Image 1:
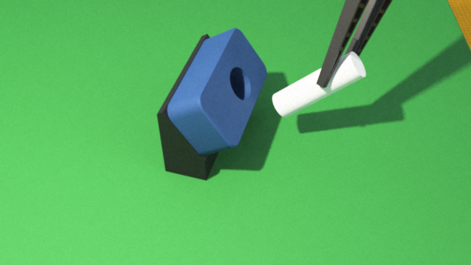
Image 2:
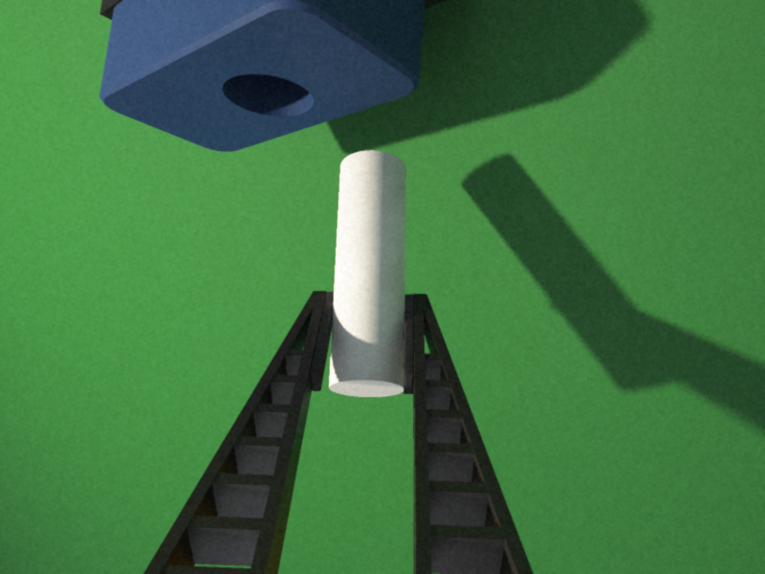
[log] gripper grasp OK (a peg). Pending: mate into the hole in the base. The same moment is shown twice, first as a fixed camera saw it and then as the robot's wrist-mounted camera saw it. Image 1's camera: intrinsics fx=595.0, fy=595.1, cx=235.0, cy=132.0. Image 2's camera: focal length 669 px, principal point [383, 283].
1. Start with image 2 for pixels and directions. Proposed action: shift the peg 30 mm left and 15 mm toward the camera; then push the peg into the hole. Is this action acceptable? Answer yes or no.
No. Swing the peg's rear end 11° away from the camera, pivoting on its leading end. Then make that move, and slide it straight in.
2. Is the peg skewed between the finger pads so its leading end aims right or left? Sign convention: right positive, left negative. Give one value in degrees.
-1
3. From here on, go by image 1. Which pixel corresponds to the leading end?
[280, 105]
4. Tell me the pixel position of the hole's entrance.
[240, 83]
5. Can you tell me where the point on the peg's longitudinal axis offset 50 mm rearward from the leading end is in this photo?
[340, 73]
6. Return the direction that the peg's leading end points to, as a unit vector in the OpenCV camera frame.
[-0.76, 0.40, 0.51]
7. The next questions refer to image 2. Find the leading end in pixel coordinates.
[373, 168]
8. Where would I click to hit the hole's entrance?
[268, 96]
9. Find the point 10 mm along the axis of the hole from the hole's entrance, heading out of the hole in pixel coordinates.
[264, 132]
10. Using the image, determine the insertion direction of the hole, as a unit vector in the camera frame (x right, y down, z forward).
[0.07, -0.98, 0.19]
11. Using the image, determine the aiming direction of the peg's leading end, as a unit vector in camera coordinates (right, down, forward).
[0.02, -0.93, 0.37]
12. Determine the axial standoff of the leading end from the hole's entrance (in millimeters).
10 mm
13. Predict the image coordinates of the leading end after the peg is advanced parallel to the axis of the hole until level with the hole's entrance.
[376, 134]
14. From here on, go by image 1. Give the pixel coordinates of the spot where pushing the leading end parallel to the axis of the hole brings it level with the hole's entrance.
[268, 109]
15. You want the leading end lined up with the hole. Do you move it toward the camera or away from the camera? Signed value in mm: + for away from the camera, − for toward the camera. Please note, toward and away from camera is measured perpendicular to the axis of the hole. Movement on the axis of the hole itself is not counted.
-25
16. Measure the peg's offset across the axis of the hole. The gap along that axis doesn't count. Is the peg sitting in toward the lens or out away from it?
out
